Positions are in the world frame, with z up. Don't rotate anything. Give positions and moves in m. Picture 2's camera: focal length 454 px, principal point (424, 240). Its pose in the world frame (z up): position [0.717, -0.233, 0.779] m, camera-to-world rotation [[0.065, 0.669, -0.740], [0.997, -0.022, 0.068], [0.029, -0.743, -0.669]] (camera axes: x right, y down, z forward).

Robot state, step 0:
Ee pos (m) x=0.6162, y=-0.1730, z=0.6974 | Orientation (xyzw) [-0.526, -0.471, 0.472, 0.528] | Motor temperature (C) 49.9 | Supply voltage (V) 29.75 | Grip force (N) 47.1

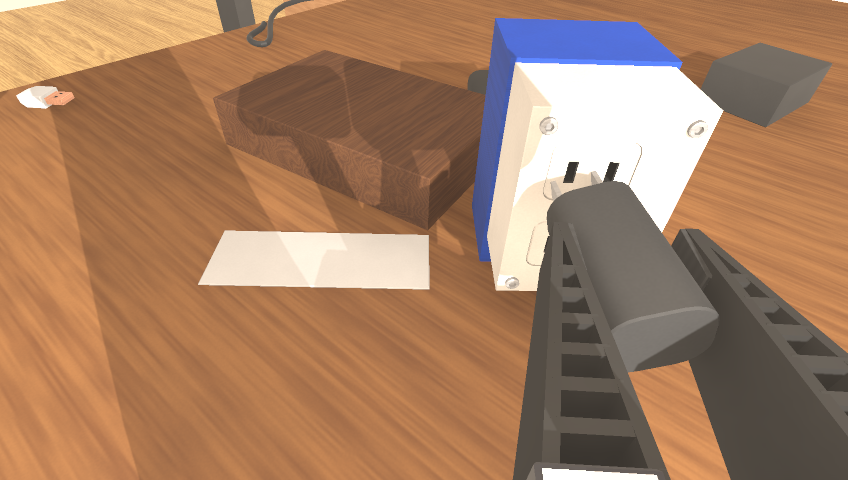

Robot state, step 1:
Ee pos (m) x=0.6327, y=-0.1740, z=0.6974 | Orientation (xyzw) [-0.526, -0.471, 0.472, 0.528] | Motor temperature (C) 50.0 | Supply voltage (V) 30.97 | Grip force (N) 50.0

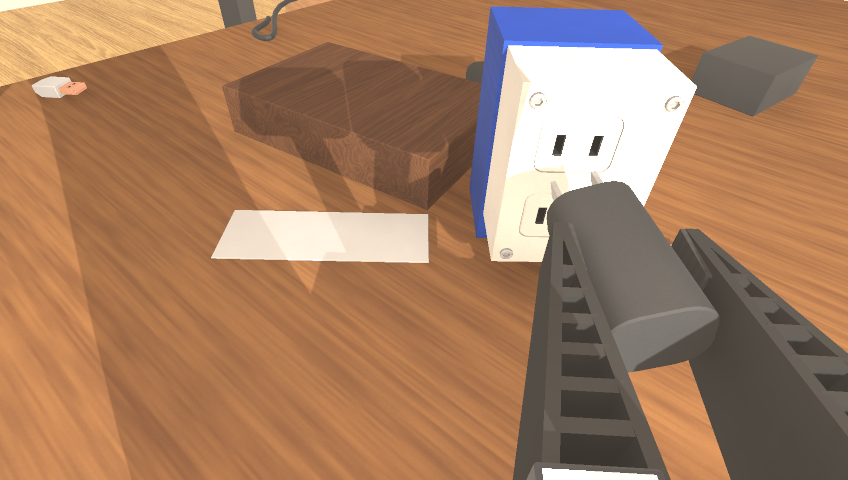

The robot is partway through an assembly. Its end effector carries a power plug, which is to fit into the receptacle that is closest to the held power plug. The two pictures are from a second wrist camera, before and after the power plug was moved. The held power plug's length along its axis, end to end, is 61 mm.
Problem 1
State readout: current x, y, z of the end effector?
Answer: x=0.6327, y=-0.1740, z=0.6974
